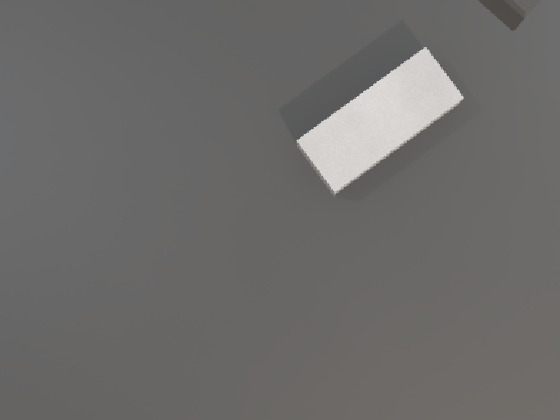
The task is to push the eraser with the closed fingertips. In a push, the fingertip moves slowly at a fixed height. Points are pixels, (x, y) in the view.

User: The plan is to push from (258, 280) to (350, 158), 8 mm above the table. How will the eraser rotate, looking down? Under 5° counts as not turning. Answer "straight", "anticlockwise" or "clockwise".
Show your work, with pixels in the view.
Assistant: In the view, it goes mostly up.
The center of mass is at (378, 122).
The push's line passes through the center of mass.
Pushing up, through the center of mass, slides it with almost no turn.
Answer: straight
